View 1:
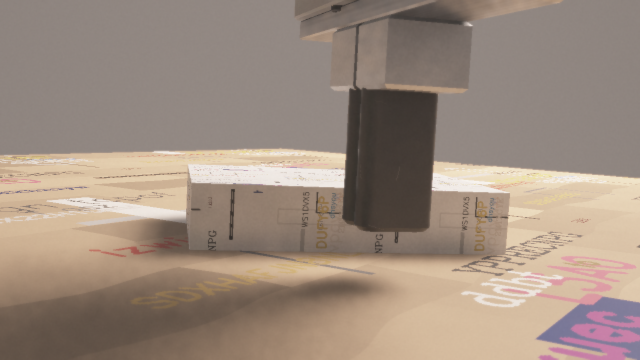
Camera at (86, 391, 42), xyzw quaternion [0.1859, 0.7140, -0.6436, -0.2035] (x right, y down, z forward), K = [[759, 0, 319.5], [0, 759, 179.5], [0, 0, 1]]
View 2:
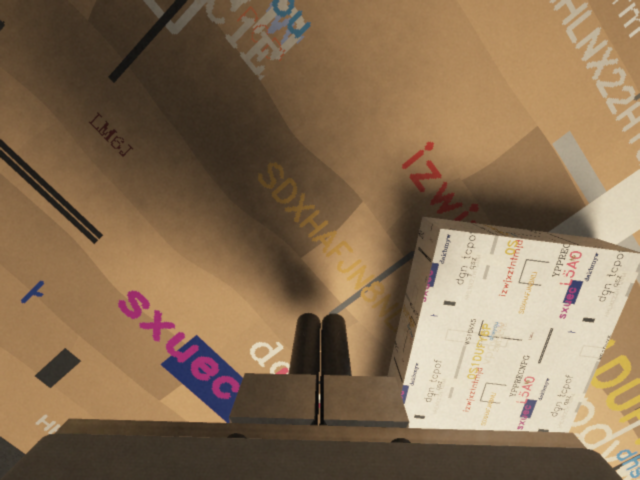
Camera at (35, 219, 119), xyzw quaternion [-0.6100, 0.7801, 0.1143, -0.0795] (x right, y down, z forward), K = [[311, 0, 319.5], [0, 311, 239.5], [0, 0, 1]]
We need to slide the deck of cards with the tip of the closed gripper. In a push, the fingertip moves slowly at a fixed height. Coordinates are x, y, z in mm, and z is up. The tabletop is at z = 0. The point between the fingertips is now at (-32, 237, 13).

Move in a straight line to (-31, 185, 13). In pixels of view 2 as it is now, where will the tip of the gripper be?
(453, 305)

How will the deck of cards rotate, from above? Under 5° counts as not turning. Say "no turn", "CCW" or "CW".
CW
